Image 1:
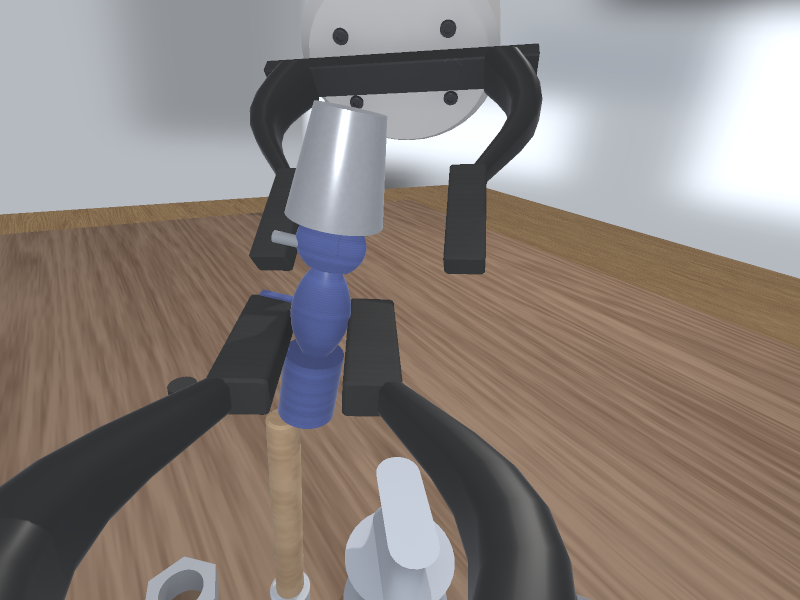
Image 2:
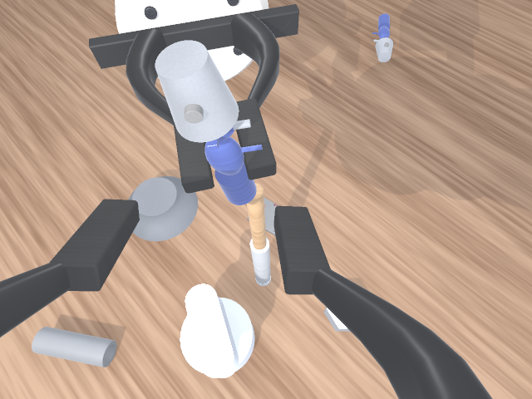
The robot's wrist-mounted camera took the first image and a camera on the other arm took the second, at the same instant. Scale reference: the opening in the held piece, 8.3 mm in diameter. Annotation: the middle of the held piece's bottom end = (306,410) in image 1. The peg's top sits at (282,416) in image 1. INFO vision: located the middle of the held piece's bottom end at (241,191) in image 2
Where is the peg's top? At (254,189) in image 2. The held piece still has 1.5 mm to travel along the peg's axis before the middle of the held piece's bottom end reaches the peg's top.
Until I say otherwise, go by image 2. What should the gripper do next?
Tilt the held piece's top 7° right, pivoting on its lower end. Shift the held piece 5.2 mm right and 0.7 mm away from the camera. Then slide it straight on.
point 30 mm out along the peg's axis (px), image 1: (277,297)
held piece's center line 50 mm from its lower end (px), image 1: (338,195)
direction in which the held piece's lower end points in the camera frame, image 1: [-0.20, 0.89, 0.40]
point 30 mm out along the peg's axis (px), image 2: (249,144)
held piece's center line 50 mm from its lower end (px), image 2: (201,104)
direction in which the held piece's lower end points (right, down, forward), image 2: [0.15, 0.44, 0.88]
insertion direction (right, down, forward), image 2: [0.02, 0.47, 0.88]
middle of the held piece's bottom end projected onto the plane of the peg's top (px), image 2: (241,193)
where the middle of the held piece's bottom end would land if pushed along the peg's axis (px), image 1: (306,415)
